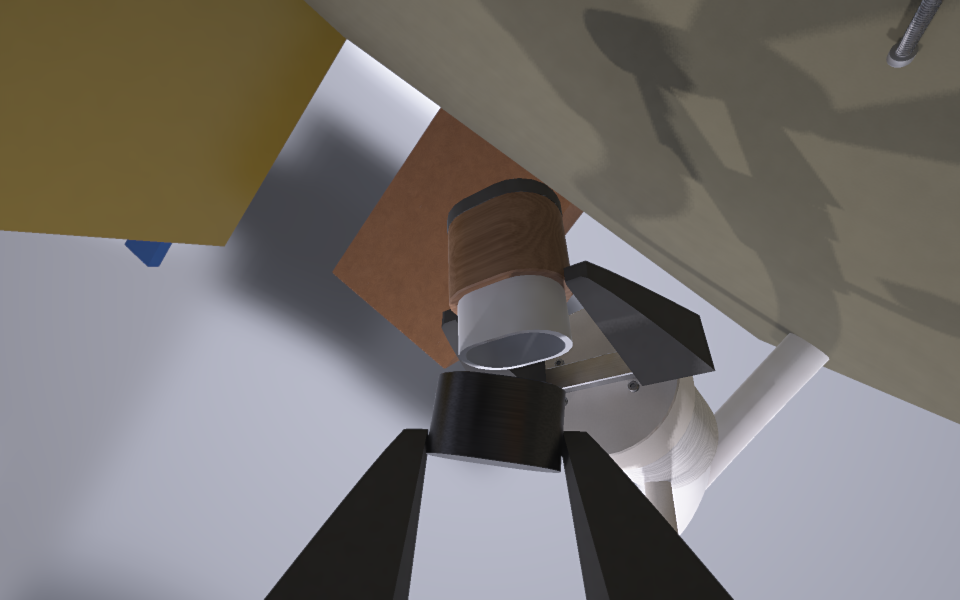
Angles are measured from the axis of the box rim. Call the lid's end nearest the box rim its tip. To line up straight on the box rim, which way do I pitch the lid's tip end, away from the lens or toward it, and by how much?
Away from the lens, 5°
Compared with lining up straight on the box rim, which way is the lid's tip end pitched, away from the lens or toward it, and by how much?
Toward the lens, 5°
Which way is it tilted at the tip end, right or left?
right
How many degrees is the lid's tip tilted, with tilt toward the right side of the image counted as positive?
11°
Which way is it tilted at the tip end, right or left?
right
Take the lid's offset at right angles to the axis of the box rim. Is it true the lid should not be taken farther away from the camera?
Yes
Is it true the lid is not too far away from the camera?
No
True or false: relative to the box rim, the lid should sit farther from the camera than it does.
False
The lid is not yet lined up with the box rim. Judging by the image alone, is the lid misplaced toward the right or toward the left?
Toward the left
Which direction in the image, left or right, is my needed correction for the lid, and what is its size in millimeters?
Right, 5.3 mm
